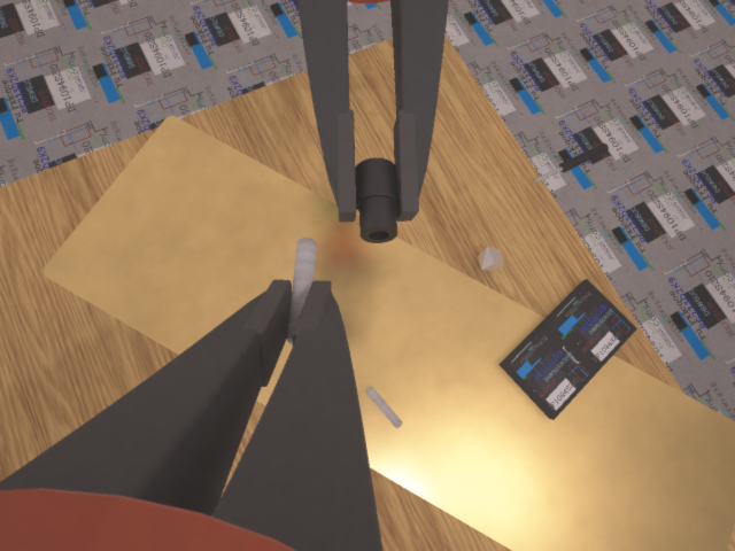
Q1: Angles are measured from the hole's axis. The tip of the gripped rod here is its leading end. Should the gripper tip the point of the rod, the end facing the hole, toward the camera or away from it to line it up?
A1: Toward the camera
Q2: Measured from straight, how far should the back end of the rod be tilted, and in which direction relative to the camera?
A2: 4°, away from the camera
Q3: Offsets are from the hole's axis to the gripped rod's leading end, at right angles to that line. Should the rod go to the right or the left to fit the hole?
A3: It should go to the right.
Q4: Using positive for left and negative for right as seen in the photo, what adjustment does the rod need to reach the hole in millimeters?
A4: -30 mm
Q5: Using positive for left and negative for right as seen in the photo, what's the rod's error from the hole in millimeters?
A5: +30 mm
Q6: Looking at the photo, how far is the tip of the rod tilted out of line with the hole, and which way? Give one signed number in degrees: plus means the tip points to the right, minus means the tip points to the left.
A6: 4°
